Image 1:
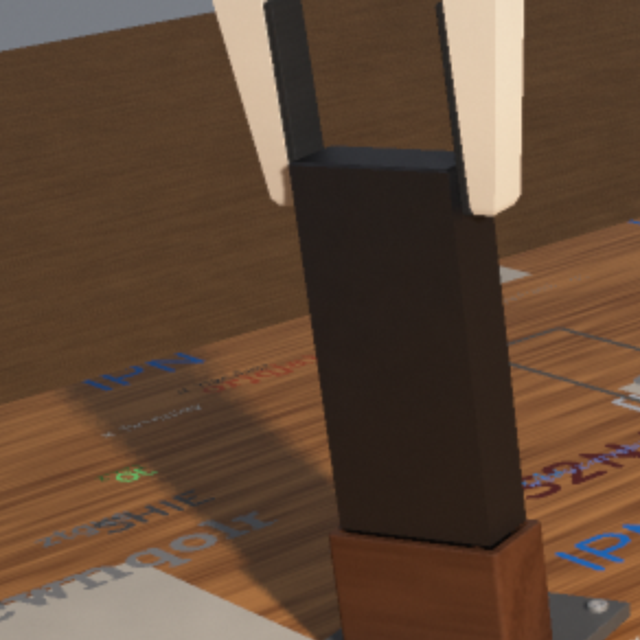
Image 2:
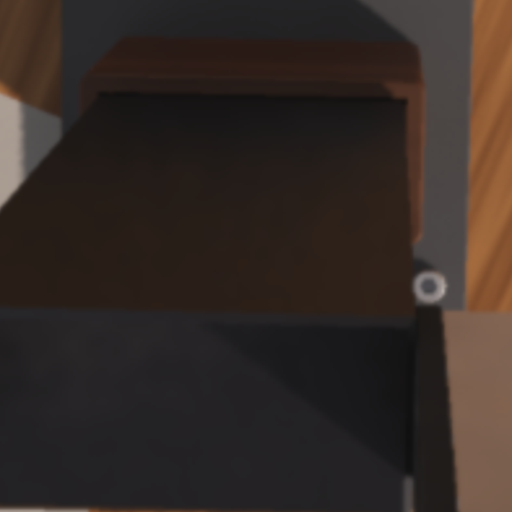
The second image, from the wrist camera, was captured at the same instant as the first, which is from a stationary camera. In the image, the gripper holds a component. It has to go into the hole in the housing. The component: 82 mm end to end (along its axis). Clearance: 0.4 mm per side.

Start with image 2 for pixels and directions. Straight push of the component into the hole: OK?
Yes. It's lined up and straight, so push it straight in.
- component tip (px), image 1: [433, 526]
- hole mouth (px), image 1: [434, 527]
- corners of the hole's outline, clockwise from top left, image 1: [339, 531], [379, 505], [529, 522], [492, 550]
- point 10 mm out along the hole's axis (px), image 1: [429, 484]
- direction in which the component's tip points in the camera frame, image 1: [0.05, 0.91, 0.41]
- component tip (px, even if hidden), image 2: [250, 161]
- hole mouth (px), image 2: [251, 159]
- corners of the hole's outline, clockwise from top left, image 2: [96, 91], [407, 97], [404, 228], [96, 221]
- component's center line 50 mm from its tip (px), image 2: [208, 285]
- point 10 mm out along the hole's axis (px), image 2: [244, 179]
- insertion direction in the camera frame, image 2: [0.01, -0.12, 0.99]
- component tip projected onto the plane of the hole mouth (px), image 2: [250, 160]
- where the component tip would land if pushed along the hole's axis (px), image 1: [433, 527]
